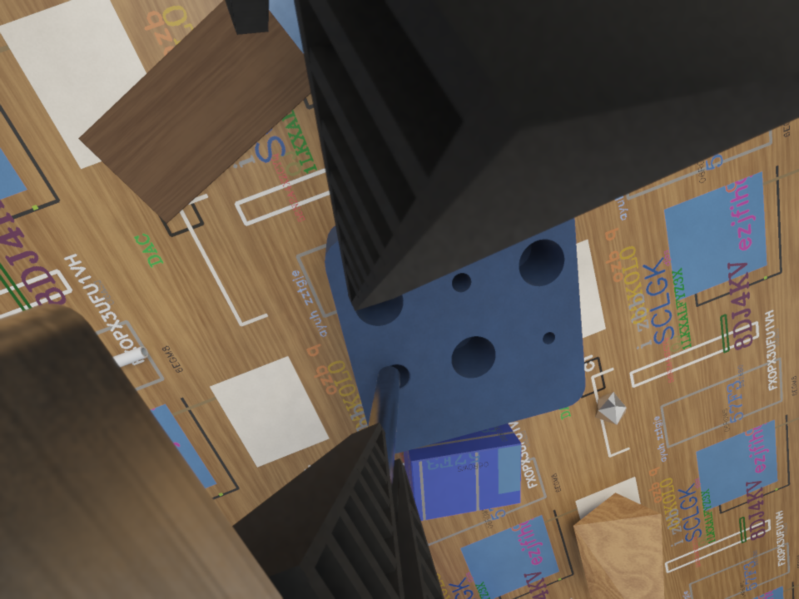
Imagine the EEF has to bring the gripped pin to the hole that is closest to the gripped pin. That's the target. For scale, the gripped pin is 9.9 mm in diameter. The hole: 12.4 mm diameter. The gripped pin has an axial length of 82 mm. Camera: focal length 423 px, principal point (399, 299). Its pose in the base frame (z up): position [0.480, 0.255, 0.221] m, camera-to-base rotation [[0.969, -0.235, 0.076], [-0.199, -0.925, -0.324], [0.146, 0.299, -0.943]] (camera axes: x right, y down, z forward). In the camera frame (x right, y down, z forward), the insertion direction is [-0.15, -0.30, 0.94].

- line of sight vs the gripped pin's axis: 26°
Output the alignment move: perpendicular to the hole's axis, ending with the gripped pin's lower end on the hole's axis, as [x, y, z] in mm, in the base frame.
[2.9, -3.5, 0.0]
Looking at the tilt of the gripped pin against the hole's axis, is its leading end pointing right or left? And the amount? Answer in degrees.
right, 10°
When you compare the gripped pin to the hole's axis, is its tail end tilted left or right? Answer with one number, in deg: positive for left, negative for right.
10
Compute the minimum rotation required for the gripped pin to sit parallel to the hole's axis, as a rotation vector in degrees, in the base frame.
[4, 10, 0]
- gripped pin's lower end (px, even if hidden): (389, 375)
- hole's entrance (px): (396, 377)
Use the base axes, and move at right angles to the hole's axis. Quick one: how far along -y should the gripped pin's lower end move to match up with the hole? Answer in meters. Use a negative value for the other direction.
0.004
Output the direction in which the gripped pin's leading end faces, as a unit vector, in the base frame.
[0.17, -0.07, -0.98]
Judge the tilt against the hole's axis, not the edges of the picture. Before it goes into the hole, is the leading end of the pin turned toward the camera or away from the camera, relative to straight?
away
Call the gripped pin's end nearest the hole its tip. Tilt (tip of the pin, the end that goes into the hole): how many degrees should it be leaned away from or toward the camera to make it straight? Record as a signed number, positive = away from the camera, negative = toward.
-5°
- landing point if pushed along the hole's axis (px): (388, 372)
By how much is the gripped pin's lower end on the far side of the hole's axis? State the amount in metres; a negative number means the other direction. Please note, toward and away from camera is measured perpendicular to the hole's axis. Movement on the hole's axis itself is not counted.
-0.004
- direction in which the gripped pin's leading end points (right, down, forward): [0.03, -0.26, 0.96]
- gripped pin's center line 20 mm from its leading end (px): (386, 397)
